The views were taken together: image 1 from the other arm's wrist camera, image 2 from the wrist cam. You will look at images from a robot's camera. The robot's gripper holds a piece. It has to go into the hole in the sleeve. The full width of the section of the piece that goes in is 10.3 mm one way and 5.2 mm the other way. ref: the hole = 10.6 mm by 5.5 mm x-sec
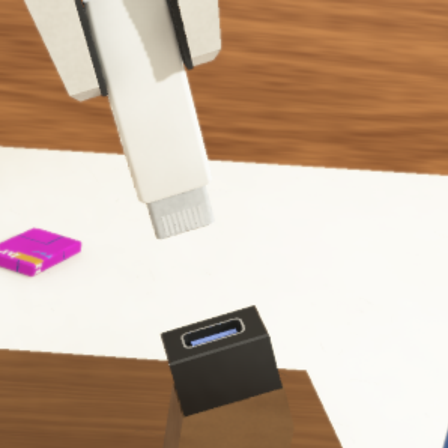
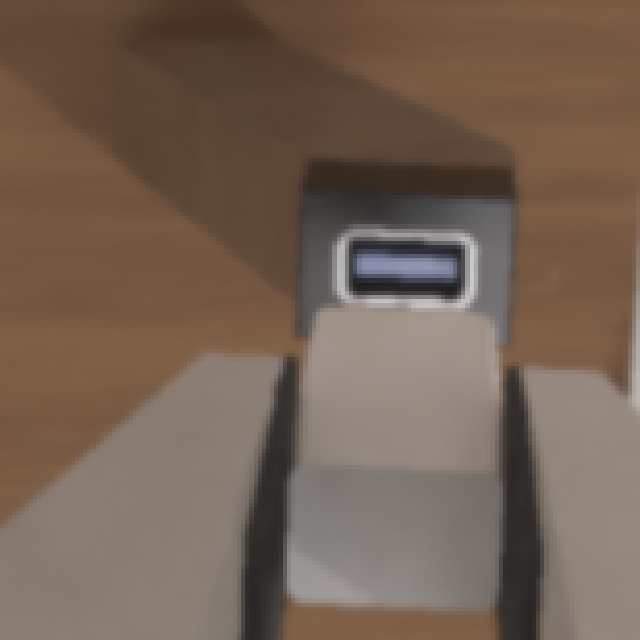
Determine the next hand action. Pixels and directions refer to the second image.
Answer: It's lined up and straight, so guide it straight in.
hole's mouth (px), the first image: (212, 333)
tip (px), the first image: (184, 227)
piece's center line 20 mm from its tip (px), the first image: (154, 114)
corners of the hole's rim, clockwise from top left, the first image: (182, 335), (238, 318), (244, 331), (186, 348)
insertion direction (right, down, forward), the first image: [0.27, 0.82, 0.51]
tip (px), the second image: (403, 337)
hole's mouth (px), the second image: (406, 268)
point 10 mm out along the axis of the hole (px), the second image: (404, 299)
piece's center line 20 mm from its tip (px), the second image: (399, 422)
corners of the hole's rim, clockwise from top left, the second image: (344, 234), (471, 239), (467, 303), (341, 297)
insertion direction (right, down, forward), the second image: [0.01, -0.17, 0.98]
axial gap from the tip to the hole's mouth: 20.8 mm
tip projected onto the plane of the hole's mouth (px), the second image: (406, 268)
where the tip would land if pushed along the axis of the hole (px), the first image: (213, 333)
